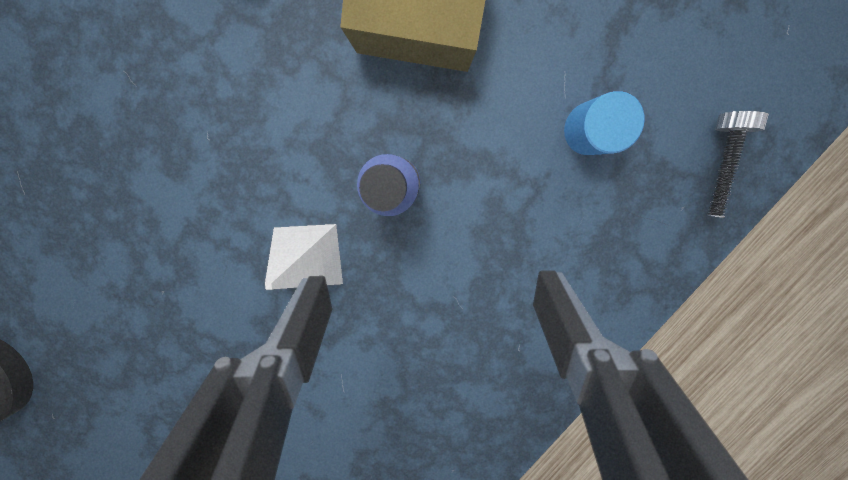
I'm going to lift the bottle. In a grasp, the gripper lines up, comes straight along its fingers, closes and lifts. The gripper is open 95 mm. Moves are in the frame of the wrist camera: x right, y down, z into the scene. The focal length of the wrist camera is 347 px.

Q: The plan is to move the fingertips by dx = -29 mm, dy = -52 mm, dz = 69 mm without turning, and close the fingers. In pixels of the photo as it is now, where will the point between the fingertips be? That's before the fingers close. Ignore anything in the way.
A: (385, 197)

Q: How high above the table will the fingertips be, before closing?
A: 68 mm

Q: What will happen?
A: It's held firmly, and lifts cleanly.
